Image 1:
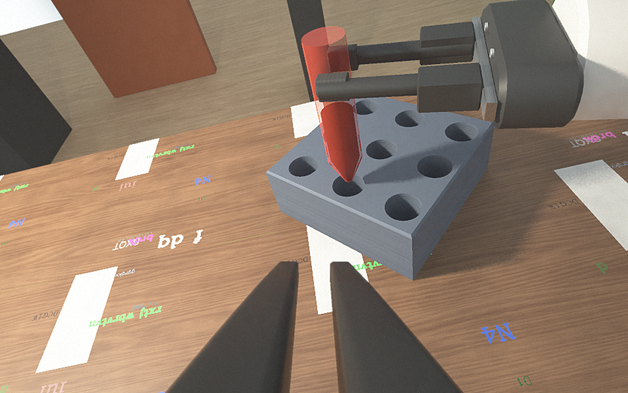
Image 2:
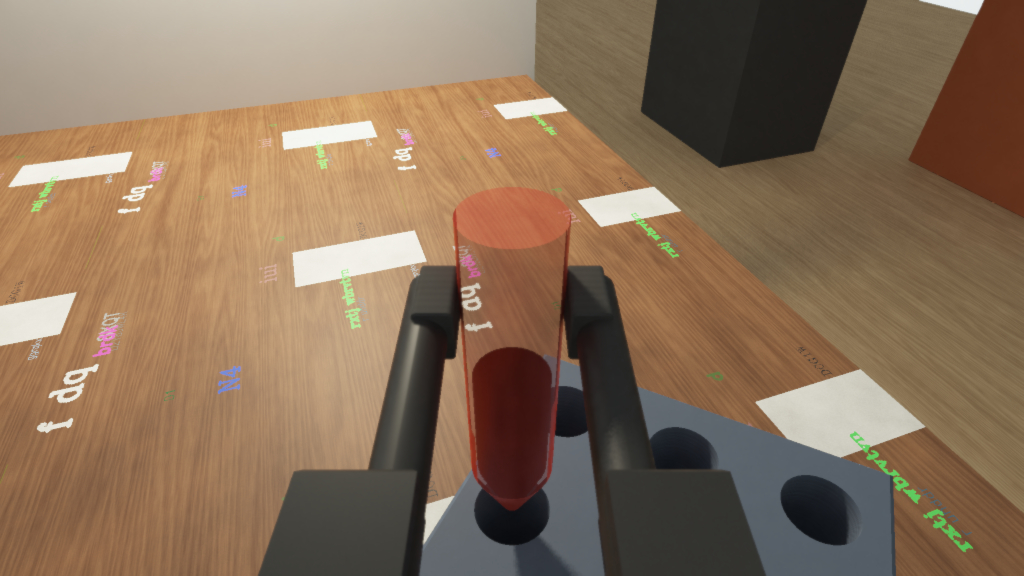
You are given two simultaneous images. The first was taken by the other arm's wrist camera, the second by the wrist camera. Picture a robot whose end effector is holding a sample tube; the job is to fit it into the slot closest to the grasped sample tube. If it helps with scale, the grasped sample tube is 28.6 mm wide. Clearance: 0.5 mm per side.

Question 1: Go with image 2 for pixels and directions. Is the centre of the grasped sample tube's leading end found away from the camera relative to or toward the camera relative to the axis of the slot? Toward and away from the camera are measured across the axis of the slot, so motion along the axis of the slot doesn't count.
Toward
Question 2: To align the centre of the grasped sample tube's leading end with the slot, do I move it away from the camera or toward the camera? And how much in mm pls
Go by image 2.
Away, 1.0 mm
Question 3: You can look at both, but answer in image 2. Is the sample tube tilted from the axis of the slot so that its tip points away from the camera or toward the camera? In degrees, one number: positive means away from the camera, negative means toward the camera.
0
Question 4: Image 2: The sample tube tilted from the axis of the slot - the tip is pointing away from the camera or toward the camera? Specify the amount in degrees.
0°
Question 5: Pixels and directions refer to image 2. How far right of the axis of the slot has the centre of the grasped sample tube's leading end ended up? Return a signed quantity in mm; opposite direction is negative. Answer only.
0.0
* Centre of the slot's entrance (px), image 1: x=348, y=184
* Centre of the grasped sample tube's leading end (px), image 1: x=349, y=179
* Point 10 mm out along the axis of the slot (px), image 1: x=347, y=176
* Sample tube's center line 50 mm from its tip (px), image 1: x=340, y=133
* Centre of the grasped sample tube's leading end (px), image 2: x=512, y=501
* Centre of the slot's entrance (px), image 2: x=512, y=508
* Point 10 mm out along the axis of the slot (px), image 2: x=512, y=494
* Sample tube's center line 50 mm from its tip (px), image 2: x=512, y=418
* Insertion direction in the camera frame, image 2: [0.00, 0.78, 0.62]
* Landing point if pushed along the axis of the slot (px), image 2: x=512, y=510
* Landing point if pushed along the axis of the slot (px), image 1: x=349, y=184
